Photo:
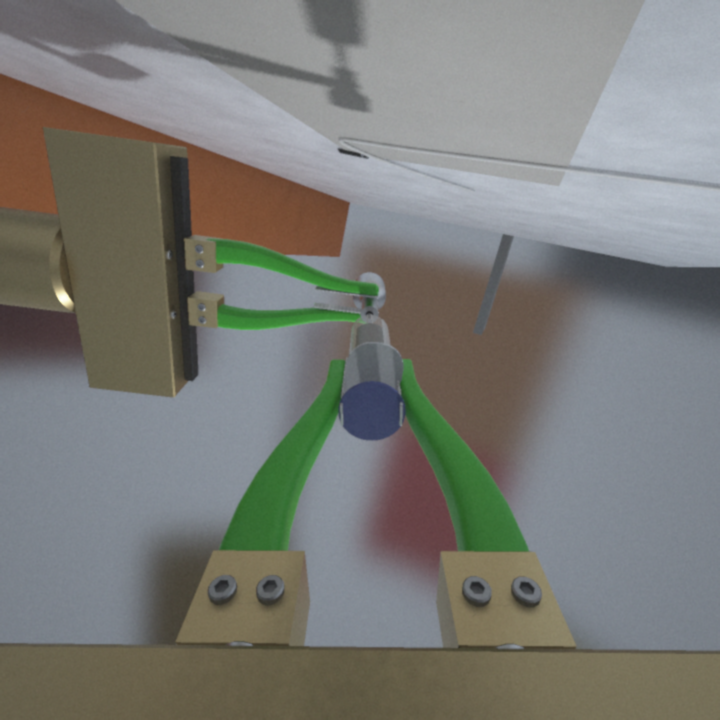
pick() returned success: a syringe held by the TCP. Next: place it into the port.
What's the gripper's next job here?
It's lined up and straight, so guide it straight in.
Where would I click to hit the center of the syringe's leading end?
[369, 316]
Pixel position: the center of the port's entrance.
[369, 314]
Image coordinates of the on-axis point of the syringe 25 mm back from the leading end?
[369, 332]
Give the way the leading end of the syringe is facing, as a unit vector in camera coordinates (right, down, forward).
[0.01, -0.42, 0.91]
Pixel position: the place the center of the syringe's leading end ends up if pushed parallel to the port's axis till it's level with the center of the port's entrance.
[369, 314]
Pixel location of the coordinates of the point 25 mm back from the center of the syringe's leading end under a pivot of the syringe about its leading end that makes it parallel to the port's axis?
[369, 332]
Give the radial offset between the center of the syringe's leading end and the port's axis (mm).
0
